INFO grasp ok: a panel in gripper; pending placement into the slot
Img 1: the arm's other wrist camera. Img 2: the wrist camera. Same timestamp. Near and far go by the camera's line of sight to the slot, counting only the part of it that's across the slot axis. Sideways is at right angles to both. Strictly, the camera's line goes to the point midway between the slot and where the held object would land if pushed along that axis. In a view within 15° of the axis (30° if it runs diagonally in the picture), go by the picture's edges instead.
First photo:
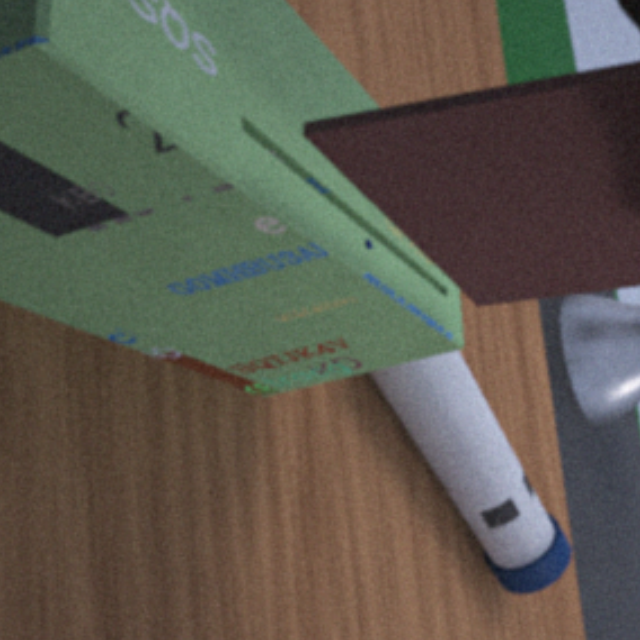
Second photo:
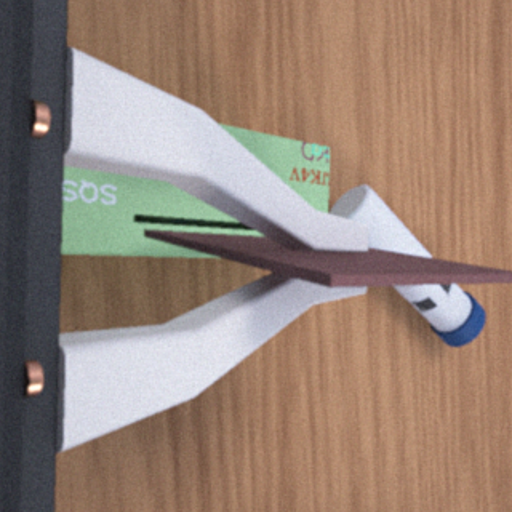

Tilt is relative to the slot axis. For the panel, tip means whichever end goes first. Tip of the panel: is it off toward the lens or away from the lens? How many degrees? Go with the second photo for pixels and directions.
Toward the lens, 2°

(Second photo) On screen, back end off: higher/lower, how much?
Lower, 6°

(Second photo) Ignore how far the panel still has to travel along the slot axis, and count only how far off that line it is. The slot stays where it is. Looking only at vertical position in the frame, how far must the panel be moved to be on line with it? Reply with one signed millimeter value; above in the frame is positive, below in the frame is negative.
+4.6 mm

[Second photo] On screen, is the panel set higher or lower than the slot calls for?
lower

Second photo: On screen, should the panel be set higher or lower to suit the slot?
higher
